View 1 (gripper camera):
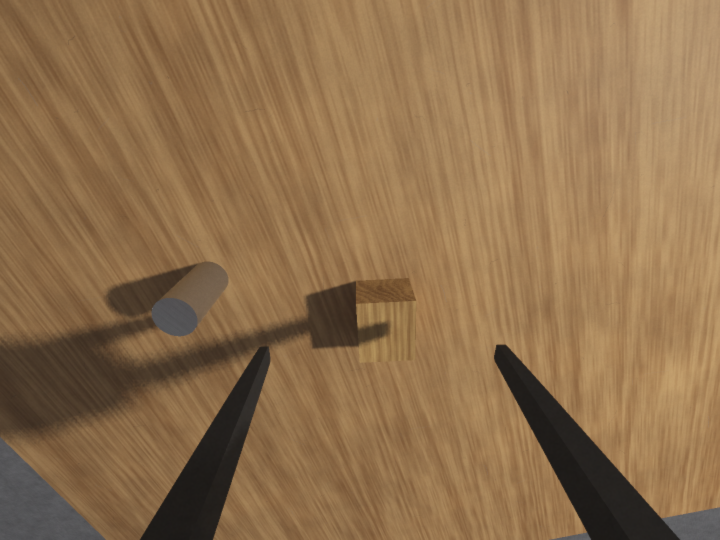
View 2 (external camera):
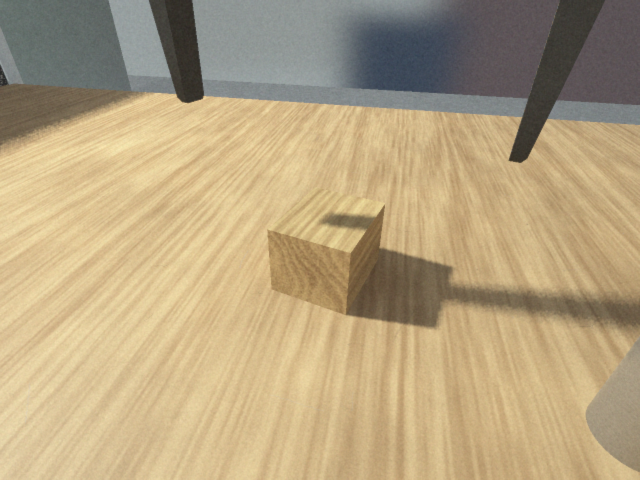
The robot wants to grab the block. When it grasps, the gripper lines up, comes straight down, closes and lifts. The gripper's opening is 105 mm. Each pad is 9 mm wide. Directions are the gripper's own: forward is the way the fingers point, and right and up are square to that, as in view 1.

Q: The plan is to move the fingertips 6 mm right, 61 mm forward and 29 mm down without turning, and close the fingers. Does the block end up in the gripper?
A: Yes.

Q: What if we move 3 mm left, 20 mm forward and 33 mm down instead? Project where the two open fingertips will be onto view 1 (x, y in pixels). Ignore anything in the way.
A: (278, 378) and (466, 376)

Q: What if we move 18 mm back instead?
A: (260, 379) and (510, 377)

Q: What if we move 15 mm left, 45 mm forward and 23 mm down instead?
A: (265, 338) and (437, 336)

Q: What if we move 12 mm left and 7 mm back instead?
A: (238, 363) and (473, 361)

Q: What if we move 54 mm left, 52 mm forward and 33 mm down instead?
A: (208, 345) and (372, 343)

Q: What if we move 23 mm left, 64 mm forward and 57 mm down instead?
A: (266, 362) and (415, 361)

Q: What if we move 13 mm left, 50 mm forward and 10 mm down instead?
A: (269, 314) and (440, 313)

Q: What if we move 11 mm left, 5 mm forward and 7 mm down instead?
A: (251, 358) and (467, 356)
